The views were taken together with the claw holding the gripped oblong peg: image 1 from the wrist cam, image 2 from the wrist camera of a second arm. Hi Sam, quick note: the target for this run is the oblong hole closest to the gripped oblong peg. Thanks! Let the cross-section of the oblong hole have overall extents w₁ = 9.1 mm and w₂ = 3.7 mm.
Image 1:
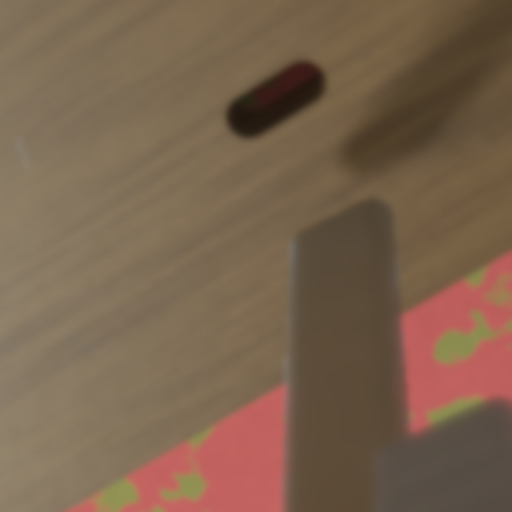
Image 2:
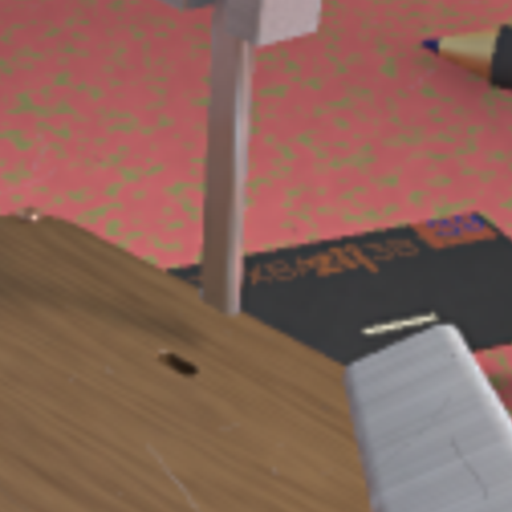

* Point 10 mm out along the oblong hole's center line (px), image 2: (179, 314)

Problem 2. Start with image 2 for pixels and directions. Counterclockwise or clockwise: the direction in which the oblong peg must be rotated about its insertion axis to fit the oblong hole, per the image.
counterclockwise

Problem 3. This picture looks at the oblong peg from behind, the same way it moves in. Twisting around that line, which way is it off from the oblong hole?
Clockwise.
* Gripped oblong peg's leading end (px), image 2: (219, 304)
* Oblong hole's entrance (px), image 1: (276, 100)
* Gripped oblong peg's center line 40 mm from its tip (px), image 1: (346, 466)
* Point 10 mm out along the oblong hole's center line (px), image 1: (272, 142)
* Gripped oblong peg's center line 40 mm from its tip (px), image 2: (230, 92)
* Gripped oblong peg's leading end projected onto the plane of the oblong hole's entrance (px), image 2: (216, 344)

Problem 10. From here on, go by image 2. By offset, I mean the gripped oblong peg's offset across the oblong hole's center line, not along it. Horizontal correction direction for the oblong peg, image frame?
left

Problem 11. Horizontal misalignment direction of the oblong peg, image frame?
right
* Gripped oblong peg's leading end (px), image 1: (341, 233)
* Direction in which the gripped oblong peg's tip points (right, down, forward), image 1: [-0.02, -0.45, 0.90]

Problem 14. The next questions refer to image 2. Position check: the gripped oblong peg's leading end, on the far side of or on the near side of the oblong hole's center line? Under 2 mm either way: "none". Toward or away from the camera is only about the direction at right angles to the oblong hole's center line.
Far side

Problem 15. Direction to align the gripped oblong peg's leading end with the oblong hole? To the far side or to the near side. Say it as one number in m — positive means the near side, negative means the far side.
0.0072
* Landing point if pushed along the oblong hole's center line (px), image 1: (342, 195)

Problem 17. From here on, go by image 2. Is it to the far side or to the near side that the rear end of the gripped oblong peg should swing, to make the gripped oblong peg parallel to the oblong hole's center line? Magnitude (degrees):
Near side, 1°
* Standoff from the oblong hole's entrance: 0.0083 m
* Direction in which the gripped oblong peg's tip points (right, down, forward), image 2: [-0.03, 0.84, 0.54]
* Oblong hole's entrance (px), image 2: (177, 363)

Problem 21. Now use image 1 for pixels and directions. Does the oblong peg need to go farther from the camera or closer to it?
Closer to the camera, by 8.0 mm.

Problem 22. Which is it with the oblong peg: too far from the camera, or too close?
Too far from the camera, 8.0 mm.
